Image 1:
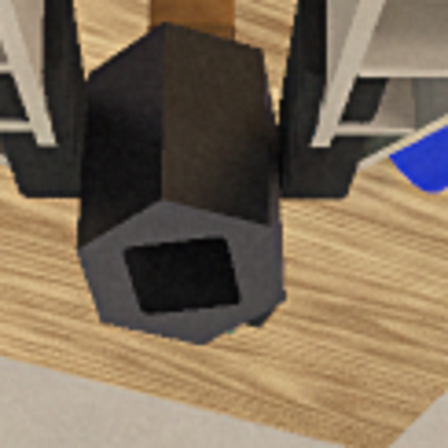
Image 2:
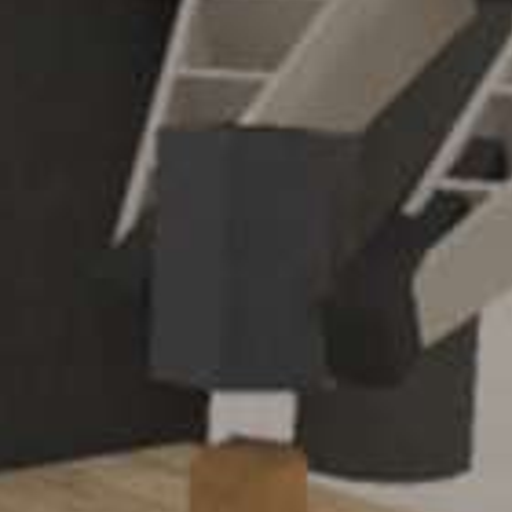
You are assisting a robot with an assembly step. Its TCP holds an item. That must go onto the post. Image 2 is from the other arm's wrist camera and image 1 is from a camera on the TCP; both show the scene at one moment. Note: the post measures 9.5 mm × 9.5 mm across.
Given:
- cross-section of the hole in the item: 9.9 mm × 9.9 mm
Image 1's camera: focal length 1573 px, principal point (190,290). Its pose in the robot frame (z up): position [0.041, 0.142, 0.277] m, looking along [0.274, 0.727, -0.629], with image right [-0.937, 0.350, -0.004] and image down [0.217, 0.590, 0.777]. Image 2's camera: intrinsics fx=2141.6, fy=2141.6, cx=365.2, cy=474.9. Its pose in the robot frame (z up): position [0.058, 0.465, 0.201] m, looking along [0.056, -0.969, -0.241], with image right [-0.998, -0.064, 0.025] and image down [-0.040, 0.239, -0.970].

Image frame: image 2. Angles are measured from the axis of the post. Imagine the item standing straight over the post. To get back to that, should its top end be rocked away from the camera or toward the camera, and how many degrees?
Toward the camera, 2 degrees.

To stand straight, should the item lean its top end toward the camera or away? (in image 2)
toward

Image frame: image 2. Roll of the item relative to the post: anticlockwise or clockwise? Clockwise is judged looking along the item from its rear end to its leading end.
anticlockwise

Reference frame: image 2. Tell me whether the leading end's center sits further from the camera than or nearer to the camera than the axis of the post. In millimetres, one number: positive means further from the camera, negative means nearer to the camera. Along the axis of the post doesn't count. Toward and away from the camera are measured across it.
2.1

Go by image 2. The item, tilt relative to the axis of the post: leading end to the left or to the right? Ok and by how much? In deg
left, 1°

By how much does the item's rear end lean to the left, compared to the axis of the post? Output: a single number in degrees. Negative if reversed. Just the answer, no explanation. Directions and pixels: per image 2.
-1

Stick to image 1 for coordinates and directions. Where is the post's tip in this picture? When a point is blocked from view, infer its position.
(191,69)

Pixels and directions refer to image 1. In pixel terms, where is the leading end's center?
(183,97)

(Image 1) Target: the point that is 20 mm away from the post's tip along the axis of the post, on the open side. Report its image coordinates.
(190,206)

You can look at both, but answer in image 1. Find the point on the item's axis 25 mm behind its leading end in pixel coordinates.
(182,273)

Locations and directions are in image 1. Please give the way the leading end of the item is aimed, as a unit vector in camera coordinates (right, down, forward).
[0.00, -0.75, 0.66]

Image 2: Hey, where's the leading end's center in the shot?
(251,378)

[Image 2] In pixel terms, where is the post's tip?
(248,442)

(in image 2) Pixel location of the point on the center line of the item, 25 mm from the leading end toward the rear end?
(260,132)

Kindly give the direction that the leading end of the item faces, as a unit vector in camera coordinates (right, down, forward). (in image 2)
[-0.05, 0.98, 0.21]

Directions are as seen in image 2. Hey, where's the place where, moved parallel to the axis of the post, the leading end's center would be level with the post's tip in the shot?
(250,438)

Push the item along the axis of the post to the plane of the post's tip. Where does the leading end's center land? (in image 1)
(184,56)

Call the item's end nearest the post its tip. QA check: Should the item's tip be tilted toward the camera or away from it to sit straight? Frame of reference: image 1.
The tip should be tilted 2° toward the camera.

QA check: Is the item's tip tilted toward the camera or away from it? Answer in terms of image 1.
The tip is tilted 2° away from the camera.
